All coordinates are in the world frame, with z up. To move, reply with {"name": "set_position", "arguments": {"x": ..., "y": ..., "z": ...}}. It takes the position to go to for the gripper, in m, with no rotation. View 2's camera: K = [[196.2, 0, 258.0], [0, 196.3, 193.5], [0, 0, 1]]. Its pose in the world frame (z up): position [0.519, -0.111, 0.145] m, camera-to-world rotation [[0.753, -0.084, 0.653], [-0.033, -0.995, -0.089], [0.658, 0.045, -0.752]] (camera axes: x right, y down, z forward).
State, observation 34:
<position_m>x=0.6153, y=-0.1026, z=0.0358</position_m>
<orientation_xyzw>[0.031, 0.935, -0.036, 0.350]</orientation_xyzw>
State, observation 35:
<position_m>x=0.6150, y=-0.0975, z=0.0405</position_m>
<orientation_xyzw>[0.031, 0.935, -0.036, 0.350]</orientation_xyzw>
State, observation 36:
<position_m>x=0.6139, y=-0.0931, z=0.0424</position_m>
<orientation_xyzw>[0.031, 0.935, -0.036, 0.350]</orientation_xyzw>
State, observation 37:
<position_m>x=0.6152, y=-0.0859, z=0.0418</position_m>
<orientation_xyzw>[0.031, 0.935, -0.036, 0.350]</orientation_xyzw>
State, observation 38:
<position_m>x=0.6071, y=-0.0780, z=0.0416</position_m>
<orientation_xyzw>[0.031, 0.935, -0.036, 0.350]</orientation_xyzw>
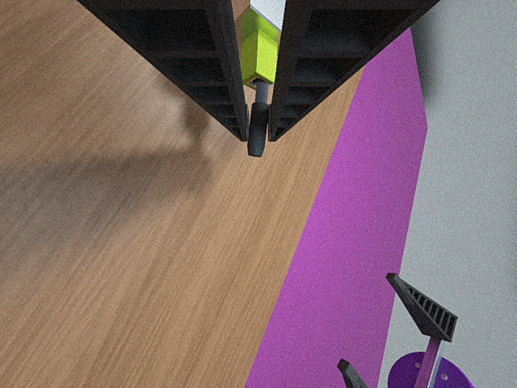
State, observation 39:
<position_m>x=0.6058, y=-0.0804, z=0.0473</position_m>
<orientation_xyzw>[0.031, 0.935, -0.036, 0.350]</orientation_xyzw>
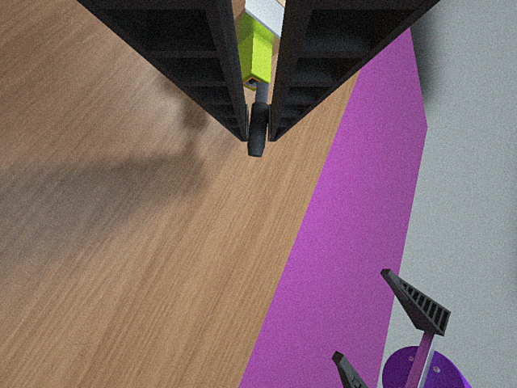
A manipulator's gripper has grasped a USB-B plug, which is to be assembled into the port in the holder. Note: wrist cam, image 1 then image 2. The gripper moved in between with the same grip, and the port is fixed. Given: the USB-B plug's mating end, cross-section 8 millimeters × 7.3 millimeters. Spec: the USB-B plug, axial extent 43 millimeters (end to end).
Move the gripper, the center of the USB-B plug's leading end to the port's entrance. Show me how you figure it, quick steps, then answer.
Now at x=0.6058, y=-0.0804, z=0.0473
Move by x=-0.0008, y=0.0042, z=-0.0084
x: 0.6058 - 0.0008 = 0.6050
y: -0.0804 + 0.0042 = -0.0762
z: 0.0473 - 0.0084 = 0.0389
Final answer: {"name": "set_position", "arguments": {"x": 0.6050, "y": -0.0762, "z": 0.0389}}

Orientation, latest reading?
[0.031, 0.935, -0.036, 0.350]

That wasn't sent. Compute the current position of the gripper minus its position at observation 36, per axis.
x=-0.0081, y=0.0127, z=0.0049
